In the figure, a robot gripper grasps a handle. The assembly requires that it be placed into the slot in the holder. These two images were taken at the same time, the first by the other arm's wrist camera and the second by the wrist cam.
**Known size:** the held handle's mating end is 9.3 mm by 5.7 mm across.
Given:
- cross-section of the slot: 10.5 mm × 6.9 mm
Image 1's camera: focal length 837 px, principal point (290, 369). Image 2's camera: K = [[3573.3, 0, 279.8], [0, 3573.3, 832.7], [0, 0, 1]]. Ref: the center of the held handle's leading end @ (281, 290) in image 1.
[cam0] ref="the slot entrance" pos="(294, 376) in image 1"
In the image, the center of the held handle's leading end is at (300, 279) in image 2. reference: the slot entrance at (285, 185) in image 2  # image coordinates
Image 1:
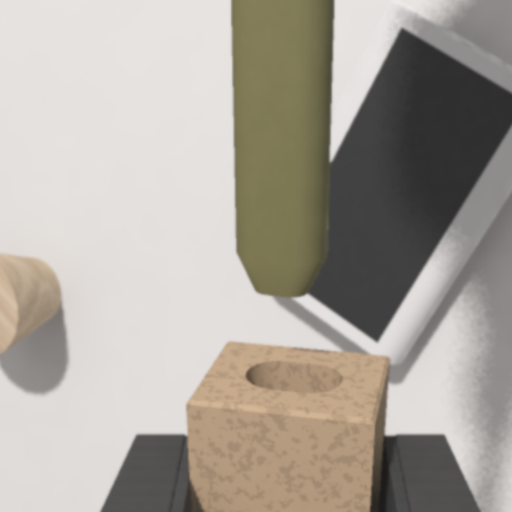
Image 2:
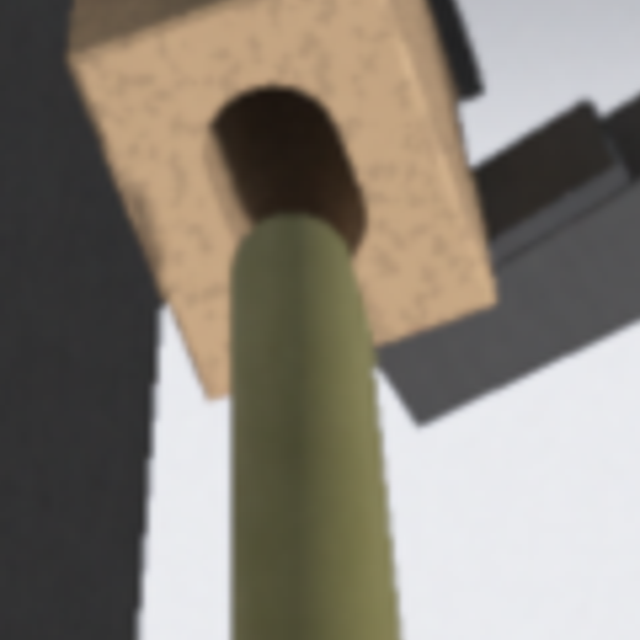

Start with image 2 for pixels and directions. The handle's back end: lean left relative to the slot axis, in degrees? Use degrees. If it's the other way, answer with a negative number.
0

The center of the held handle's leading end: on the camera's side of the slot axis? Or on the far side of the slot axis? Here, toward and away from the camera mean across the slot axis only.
far side
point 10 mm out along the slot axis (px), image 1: (295, 288)
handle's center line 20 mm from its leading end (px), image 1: (282, 86)
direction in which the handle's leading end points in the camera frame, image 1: [-0.01, 0.90, 0.44]
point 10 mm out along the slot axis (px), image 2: (289, 255)
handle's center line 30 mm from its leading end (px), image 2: (314, 542)
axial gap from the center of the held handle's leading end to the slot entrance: 9.7 mm
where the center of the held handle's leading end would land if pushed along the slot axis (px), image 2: (296, 211)
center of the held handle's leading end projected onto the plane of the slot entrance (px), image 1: (281, 375)
